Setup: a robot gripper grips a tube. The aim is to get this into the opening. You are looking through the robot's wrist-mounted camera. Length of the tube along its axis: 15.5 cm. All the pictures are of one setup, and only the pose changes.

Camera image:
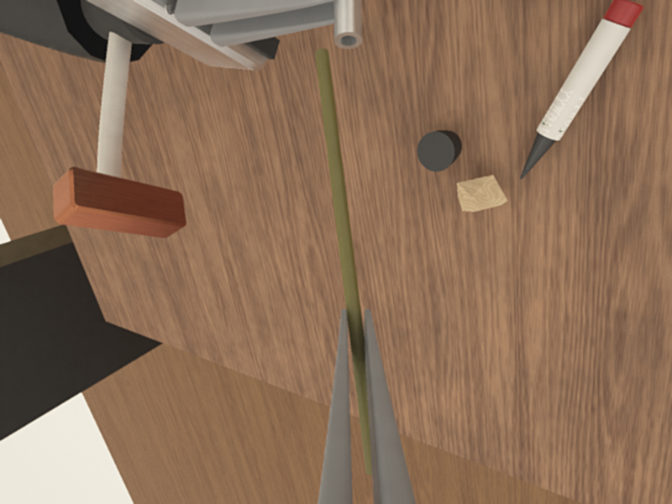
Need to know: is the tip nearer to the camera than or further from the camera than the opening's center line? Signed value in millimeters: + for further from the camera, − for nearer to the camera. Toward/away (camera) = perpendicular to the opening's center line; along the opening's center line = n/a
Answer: -2.3

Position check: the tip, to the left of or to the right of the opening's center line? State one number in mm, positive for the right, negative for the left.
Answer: -10.3

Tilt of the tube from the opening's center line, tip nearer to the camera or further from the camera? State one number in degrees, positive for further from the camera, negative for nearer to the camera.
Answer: -1

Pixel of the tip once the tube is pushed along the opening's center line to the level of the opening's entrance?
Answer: (321, 37)

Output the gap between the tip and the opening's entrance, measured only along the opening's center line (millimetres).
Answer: 6.4 mm

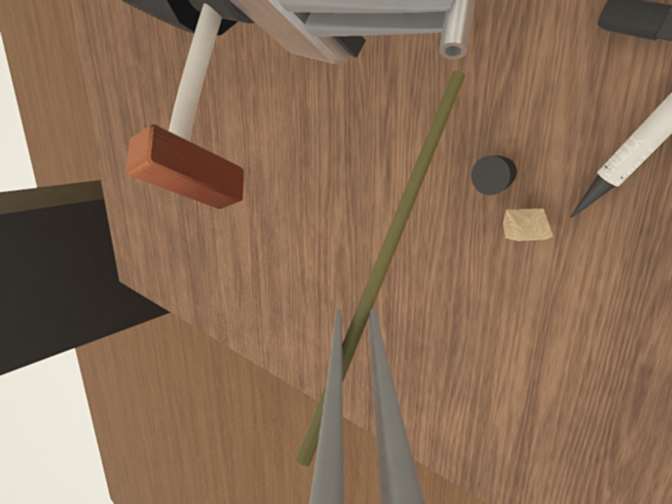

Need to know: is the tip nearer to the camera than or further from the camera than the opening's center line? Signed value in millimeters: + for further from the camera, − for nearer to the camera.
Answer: -2.6

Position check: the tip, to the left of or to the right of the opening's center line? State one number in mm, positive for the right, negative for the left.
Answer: 3.6

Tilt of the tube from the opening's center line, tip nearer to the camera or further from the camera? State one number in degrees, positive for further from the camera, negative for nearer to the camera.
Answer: 3

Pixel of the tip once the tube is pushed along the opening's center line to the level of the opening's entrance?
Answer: (462, 47)

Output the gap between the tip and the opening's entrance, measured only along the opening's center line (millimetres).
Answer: 11.9 mm

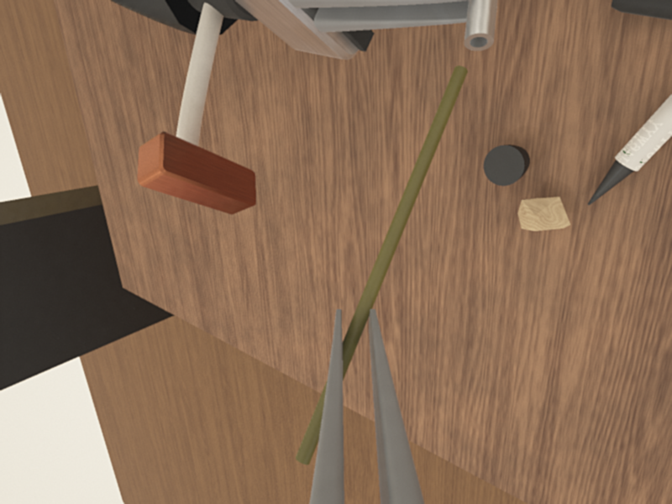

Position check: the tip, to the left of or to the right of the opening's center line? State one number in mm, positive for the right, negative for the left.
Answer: -5.5

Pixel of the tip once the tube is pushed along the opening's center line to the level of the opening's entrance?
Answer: (464, 40)

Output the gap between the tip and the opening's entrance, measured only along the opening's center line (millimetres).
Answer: 12.5 mm
